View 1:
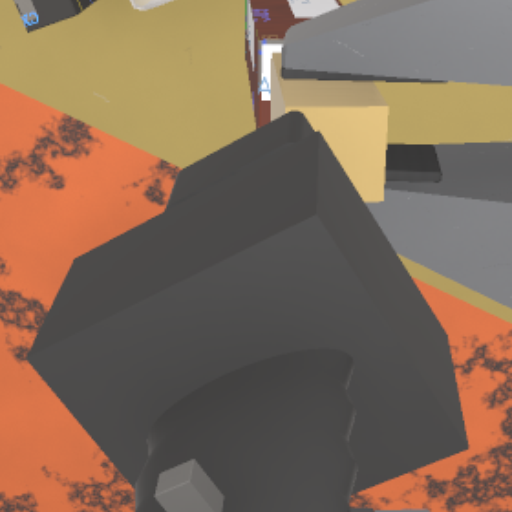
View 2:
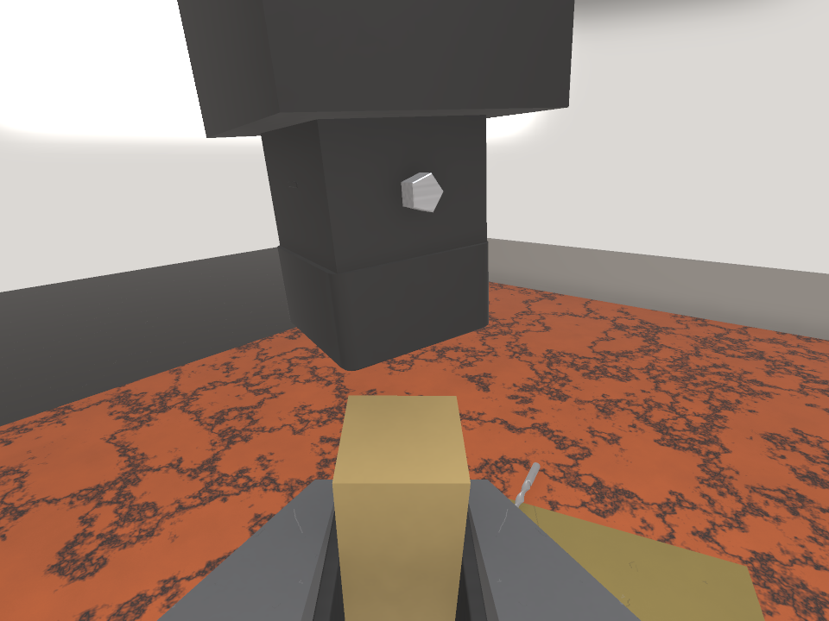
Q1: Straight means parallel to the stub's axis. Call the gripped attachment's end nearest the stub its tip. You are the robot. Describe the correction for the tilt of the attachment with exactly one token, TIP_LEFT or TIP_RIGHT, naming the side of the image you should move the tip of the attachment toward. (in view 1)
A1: TIP_LEFT
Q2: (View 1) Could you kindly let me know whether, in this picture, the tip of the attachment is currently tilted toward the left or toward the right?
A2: The tip is tilted toward the right.
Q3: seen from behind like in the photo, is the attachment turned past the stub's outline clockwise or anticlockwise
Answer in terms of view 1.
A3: anticlockwise
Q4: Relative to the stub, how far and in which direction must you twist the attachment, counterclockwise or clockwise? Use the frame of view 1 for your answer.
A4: Twist it 32° clockwise.
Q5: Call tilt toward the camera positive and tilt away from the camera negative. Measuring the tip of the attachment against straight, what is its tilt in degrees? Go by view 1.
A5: +3°
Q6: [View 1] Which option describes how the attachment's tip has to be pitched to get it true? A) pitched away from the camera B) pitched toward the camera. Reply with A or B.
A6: A
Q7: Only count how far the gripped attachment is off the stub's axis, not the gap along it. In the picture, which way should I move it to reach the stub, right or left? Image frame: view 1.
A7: right
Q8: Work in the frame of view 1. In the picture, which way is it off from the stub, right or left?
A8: left
